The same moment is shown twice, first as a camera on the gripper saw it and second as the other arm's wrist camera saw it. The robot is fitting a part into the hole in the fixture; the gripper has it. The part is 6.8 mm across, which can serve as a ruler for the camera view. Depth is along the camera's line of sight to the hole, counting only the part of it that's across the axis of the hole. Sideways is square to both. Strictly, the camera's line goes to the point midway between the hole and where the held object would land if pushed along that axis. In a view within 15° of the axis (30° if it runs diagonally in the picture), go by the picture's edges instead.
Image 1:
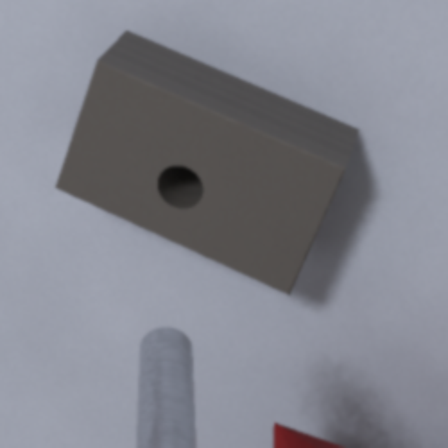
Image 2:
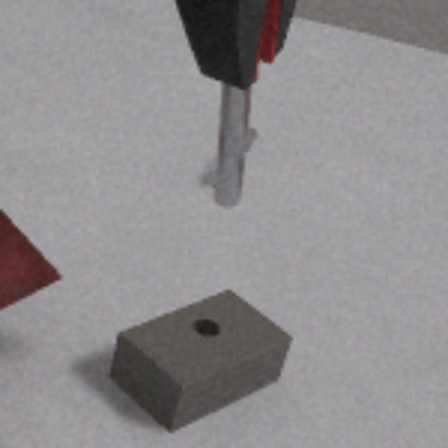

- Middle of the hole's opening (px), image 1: (180, 187)

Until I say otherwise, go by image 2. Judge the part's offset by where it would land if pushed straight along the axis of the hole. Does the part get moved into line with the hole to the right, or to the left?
right
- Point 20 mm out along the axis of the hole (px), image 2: (222, 266)

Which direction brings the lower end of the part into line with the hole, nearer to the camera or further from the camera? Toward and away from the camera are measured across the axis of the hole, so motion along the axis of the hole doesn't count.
Further

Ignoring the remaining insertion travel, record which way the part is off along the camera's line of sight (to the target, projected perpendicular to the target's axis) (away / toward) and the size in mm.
Toward, 10 mm
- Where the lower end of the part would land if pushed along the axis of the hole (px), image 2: (190, 346)

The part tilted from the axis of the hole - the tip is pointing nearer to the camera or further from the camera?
Further

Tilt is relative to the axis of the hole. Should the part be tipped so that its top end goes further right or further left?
right

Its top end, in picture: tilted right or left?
left
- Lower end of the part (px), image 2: (226, 200)
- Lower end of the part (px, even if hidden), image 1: (166, 345)
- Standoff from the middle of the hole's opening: 44 mm
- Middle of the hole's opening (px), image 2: (206, 327)
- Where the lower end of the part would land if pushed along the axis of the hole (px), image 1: (242, 192)
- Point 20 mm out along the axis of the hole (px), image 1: (144, 245)
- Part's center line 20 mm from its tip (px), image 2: (232, 136)

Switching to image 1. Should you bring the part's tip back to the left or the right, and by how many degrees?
The right, 15°

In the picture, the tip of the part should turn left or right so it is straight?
right
